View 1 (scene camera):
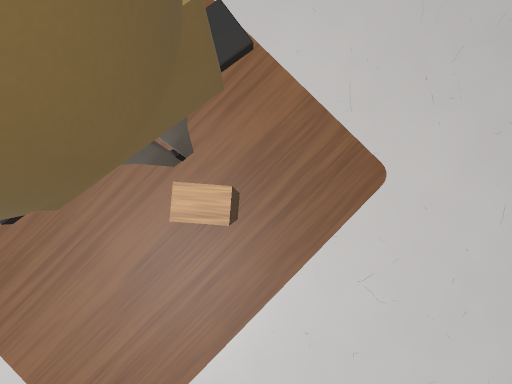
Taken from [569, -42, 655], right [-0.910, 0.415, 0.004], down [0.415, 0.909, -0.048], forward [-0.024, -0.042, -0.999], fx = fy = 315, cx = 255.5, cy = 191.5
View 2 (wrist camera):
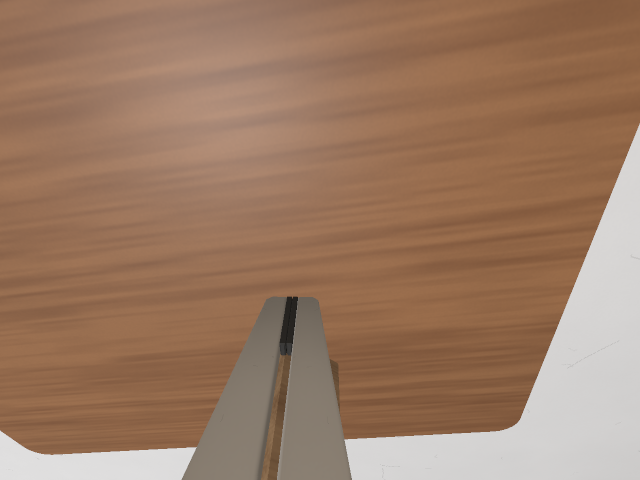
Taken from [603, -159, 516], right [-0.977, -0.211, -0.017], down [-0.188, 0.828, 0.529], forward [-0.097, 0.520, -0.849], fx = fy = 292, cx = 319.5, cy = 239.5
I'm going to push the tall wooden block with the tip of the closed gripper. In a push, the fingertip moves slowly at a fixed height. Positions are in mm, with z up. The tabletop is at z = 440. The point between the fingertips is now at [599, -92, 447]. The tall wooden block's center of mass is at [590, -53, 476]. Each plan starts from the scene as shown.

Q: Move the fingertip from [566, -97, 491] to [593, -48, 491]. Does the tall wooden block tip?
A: Yes

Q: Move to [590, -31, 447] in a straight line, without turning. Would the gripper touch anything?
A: Yes

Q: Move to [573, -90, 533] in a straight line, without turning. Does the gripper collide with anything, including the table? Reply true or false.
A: false

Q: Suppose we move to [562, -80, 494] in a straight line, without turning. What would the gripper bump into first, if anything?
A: Nothing

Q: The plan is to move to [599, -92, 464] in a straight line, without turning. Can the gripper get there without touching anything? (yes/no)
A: yes
